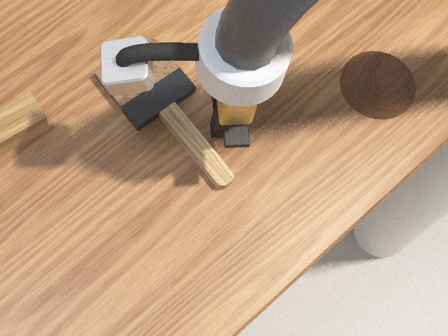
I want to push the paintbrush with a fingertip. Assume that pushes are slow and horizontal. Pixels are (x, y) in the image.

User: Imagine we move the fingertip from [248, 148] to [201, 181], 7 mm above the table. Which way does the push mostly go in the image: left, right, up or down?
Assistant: left

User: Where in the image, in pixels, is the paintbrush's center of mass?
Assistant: [160, 101]

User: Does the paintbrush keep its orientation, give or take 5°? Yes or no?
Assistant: No
